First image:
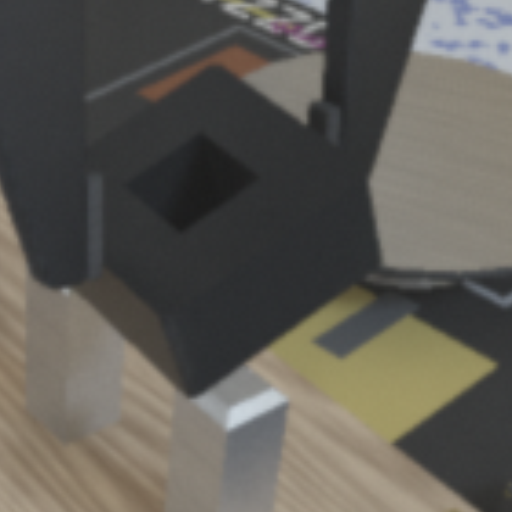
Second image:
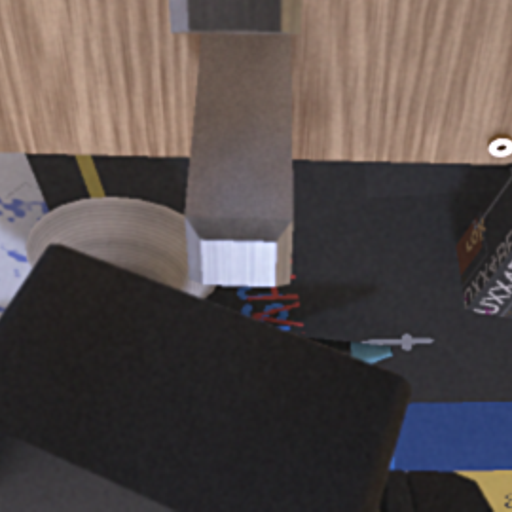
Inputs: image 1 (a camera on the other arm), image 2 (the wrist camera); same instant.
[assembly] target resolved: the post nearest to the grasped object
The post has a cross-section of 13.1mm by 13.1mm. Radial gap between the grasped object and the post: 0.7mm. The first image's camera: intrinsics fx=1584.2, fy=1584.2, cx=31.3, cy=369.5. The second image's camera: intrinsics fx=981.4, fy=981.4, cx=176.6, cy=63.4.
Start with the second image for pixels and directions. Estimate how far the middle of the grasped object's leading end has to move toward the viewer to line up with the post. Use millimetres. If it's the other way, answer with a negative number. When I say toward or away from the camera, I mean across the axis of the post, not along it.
-4
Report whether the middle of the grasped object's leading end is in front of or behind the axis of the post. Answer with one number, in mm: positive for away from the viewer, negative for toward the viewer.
-4
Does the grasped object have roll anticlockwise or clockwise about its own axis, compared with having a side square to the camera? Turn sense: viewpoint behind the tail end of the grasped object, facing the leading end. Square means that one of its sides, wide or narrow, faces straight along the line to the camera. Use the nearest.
Anticlockwise
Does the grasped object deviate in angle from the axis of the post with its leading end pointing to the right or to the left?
Right
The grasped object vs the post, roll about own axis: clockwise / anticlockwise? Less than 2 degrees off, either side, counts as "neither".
Clockwise
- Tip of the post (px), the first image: (232, 383)
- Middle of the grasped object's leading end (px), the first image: (216, 268)
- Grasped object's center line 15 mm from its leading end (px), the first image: (196, 200)
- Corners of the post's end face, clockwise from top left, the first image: (193, 378), (235, 358), (272, 388), (229, 409)
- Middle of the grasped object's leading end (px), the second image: (213, 402)
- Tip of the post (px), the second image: (238, 264)
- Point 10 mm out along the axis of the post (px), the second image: (235, 334)
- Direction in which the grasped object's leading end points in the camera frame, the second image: [0.41, -0.62, 0.67]
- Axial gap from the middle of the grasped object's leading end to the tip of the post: 21 mm
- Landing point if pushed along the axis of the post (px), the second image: (222, 241)
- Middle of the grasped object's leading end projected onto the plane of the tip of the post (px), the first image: (206, 373)
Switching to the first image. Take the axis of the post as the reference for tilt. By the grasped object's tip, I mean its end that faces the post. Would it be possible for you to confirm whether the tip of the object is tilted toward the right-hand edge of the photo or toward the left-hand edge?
It is tilted toward the right-hand edge.
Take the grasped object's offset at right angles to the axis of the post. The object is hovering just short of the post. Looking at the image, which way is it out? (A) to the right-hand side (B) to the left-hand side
B
